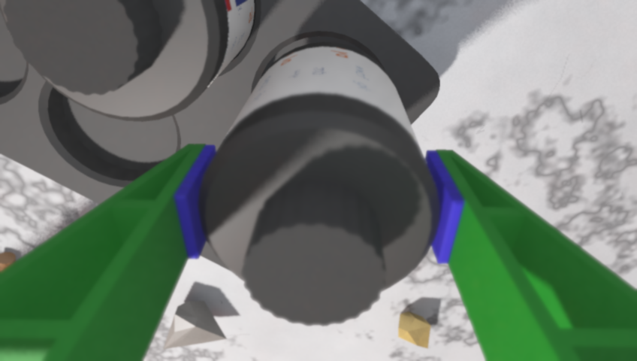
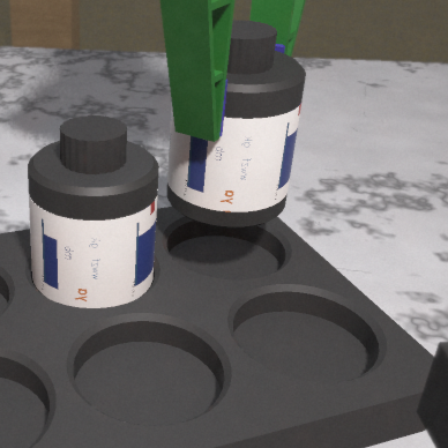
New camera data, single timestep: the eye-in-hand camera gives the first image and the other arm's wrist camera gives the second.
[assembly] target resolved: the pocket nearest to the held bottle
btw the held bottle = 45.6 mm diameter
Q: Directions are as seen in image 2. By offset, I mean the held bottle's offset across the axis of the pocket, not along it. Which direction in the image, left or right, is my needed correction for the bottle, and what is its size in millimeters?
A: Right, 2.3 mm

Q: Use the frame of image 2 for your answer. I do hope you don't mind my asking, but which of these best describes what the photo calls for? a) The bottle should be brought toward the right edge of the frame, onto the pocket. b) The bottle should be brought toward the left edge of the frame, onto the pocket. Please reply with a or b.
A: a

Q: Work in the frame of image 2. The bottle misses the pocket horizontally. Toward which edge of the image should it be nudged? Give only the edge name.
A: right

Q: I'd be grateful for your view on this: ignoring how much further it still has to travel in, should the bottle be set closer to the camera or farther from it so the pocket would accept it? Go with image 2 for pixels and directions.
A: closer

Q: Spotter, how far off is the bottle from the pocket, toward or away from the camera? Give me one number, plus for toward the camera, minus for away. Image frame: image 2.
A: -2.8 mm

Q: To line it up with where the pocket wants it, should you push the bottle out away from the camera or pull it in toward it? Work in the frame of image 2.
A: Pull in

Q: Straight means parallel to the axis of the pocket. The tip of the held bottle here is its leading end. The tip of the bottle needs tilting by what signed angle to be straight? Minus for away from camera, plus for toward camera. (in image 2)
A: +1.8°

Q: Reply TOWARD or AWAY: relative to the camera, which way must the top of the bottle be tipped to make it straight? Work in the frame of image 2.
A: AWAY

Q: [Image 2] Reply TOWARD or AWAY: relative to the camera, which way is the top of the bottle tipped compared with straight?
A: TOWARD
